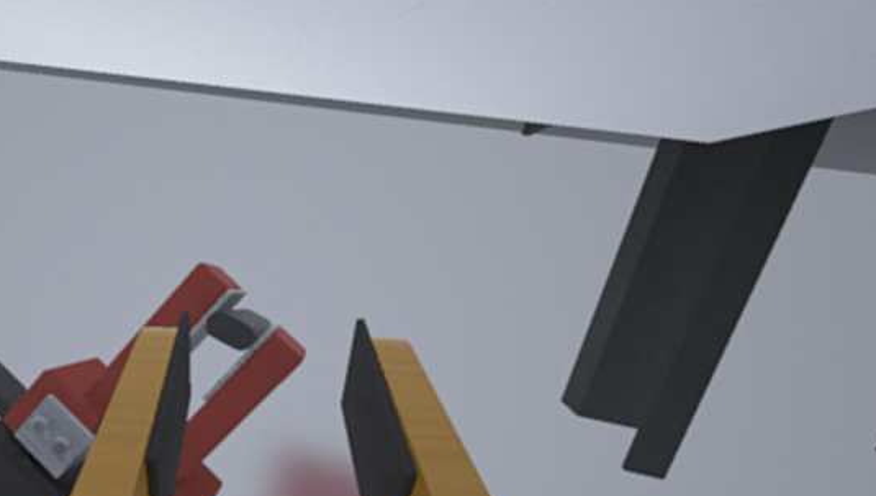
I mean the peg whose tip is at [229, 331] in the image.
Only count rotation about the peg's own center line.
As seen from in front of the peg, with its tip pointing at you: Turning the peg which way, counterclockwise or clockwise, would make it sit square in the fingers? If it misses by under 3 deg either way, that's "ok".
clockwise

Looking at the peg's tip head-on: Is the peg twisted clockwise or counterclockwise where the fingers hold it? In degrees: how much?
17 deg counterclockwise

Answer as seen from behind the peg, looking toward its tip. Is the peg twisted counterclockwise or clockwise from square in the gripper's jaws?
clockwise

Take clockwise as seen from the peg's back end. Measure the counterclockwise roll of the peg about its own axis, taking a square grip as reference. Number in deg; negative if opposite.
-17
